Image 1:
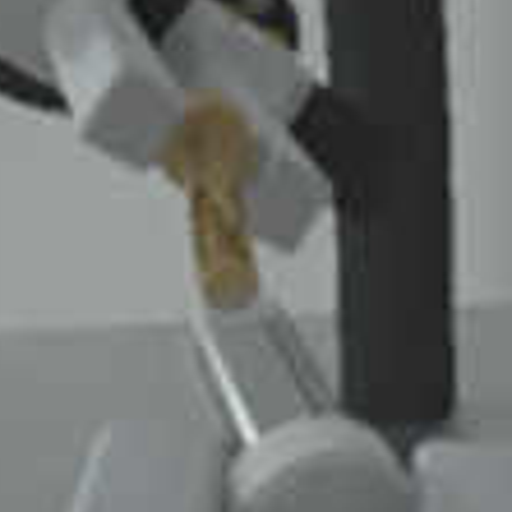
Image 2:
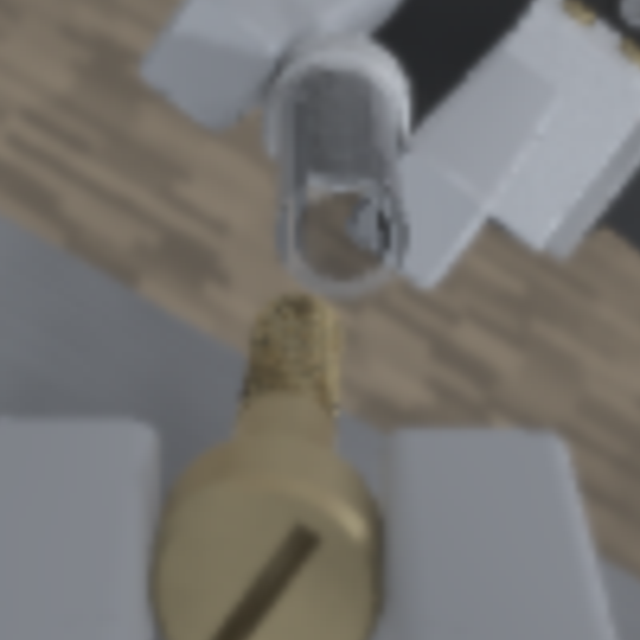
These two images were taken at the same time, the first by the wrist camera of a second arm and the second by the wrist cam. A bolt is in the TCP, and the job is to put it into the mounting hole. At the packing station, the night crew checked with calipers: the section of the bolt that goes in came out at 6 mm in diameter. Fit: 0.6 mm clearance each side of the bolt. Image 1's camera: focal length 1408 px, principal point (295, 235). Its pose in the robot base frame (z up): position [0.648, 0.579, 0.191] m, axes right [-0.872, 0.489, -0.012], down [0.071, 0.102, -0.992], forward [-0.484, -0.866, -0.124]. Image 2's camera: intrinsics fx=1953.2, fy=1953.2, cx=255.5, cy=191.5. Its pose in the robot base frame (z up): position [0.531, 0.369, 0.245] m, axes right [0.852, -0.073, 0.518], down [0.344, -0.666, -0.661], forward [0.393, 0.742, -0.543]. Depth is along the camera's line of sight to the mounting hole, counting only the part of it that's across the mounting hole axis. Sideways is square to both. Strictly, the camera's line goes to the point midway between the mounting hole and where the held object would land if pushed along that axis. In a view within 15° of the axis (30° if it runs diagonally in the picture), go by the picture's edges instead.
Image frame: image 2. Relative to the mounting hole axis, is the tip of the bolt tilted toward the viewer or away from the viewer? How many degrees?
away, 8 degrees

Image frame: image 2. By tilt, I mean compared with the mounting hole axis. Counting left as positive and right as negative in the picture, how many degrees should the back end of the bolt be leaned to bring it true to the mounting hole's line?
-2°

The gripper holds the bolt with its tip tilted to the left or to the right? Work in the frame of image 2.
The tip is tilted to the right.
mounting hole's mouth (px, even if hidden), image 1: (236, 344)
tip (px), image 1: (230, 288)
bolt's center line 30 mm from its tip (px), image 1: (208, 163)
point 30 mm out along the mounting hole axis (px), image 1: (178, 222)
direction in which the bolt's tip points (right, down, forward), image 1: [0.13, 0.45, -0.89]
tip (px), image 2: (297, 332)
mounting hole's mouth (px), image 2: (342, 237)
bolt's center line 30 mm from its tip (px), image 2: (274, 512)
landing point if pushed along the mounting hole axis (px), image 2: (297, 236)
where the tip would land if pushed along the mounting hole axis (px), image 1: (268, 361)

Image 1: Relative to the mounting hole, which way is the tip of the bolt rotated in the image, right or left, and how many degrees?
Left, 8 degrees

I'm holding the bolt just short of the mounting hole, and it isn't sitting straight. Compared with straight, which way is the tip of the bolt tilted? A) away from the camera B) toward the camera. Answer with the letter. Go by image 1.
A

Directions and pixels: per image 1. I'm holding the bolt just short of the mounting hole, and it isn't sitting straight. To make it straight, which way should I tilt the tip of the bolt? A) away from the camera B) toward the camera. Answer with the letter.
B
